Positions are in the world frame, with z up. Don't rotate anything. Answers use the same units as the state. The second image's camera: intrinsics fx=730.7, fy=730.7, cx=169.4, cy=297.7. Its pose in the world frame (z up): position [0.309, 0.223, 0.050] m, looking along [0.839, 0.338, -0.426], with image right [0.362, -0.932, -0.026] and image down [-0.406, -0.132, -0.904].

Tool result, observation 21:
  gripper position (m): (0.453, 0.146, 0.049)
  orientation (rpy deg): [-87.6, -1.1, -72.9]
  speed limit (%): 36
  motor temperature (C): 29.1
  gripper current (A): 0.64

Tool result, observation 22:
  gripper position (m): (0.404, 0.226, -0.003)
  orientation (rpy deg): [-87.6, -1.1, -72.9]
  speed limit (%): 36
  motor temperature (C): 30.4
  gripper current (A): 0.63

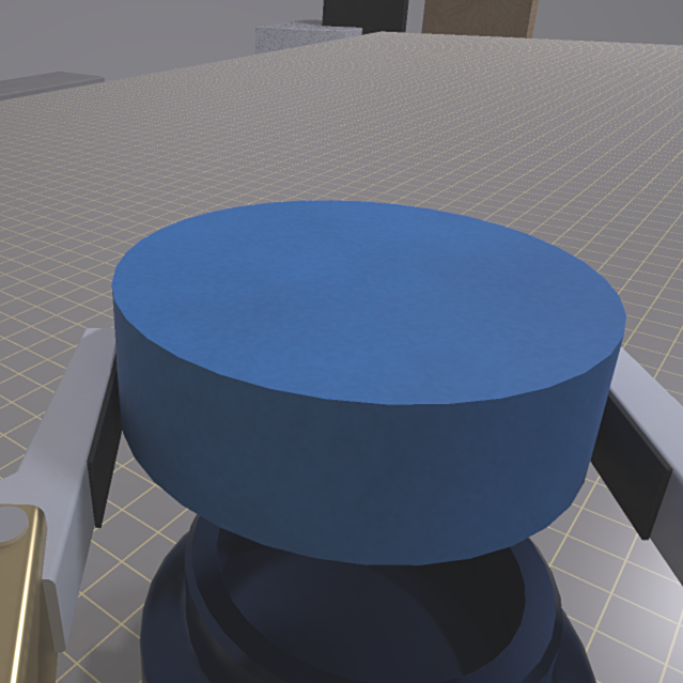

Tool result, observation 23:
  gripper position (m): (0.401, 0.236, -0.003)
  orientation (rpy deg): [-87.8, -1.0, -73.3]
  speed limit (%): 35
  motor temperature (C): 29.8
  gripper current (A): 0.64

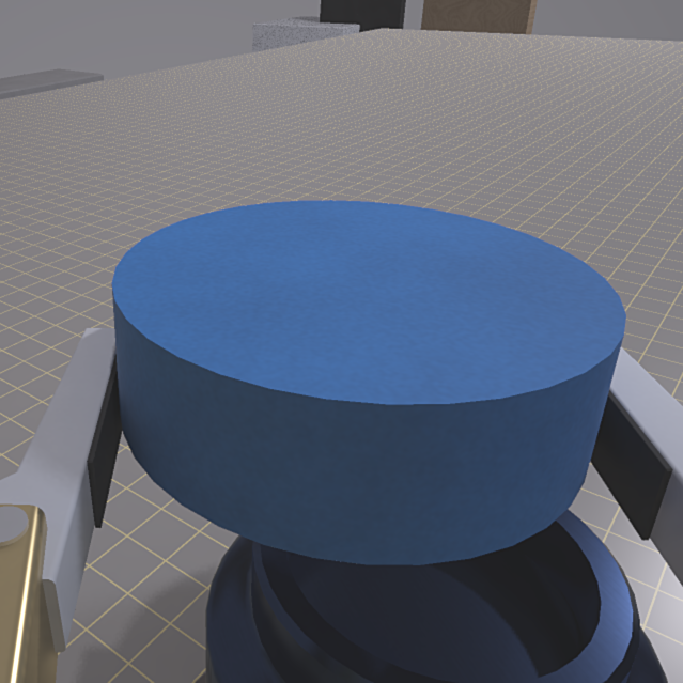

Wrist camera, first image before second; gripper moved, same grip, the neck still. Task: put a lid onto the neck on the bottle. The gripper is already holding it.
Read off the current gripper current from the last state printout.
0.64 A
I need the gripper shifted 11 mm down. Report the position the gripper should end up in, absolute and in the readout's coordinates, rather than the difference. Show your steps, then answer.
Now at (0.401, 0.236, -0.003)
Move by (0.000, 0.000, -0.011)
x: 0.401 + 0.000 = 0.401
y: 0.236 + 0.000 = 0.236
z: -0.003 - 0.011 = -0.014
Answer: (0.401, 0.236, -0.014)
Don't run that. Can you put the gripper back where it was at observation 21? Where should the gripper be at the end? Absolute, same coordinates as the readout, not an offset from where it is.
(0.453, 0.146, 0.049)
